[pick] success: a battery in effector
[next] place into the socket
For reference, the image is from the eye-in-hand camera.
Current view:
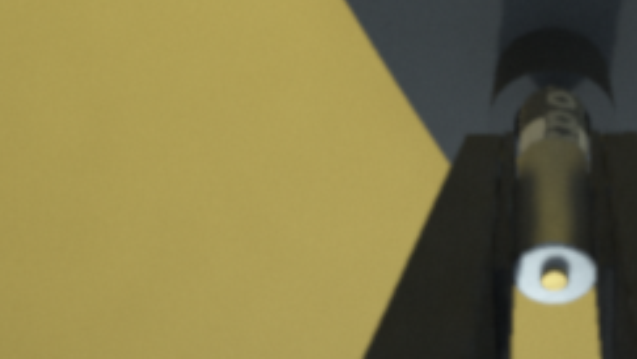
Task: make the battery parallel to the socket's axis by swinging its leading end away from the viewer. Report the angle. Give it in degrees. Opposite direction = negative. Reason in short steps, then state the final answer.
Leading end at (552, 112)
30 mm back along its center line: (553, 214)
If it were straight, that would be at (554, 207)
The difference has a component of 6.6 px away from the viewer
At about 5.78 px/mm, that's 6.6 / 5.78 = 1.1 mm
Its tail end leans asin(1.1 / 30) = 2° that way, so its leading end points toward the viewer
Final answer: 2

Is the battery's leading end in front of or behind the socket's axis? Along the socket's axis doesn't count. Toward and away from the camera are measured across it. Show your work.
Leading end at (552, 112), socket at (552, 126)
Gap along the axis ≈ 4.1 mm
Pushed straight in, it lands at (552, 102)
Its miss has a component of 24.5 px toward the viewer
Scale that way ≈ 4.99 px/mm
Offset = 24.5 / 4.99 = 4.9 mm
Final answer: in front

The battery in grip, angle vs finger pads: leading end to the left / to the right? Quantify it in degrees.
0°

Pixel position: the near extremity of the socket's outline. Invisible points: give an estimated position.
(551, 93)

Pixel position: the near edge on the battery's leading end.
(552, 87)

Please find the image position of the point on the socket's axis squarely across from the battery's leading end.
(552, 137)

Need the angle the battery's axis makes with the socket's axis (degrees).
2°
